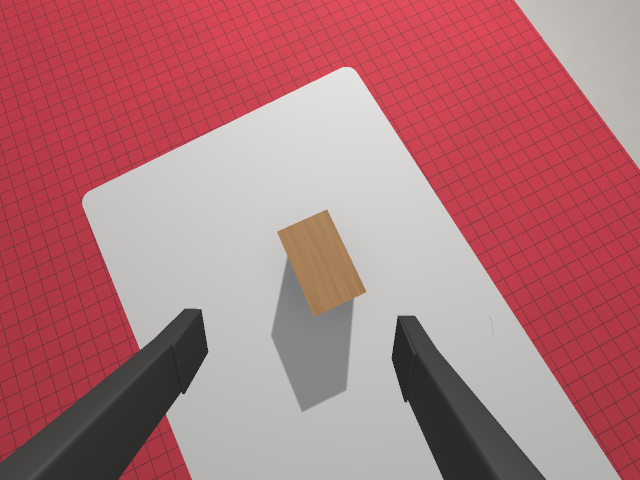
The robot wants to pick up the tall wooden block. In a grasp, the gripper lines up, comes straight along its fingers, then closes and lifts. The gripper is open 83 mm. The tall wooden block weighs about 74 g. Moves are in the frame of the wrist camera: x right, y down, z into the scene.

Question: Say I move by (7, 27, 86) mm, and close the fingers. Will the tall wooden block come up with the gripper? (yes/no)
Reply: no

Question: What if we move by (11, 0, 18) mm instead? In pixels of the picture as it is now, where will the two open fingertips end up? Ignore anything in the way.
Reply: (242, 318) and (405, 324)

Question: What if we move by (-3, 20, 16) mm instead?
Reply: (214, 359) and (380, 365)

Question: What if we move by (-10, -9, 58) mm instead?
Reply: (228, 286) and (353, 290)

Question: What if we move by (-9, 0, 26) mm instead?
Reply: (209, 314) and (363, 319)

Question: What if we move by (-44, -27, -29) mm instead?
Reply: (37, 279) and (285, 287)

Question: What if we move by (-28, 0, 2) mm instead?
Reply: (145, 329) and (330, 335)

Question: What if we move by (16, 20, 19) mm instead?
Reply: (252, 358) and (415, 363)
